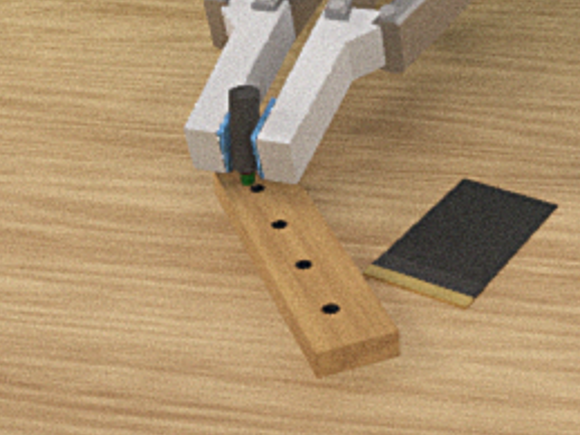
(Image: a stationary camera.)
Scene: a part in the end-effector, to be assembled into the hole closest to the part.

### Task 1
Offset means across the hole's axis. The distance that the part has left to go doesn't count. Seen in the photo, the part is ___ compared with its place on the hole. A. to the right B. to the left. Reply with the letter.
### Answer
B
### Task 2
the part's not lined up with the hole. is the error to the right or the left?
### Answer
to the left
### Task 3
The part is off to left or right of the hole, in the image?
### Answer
Left
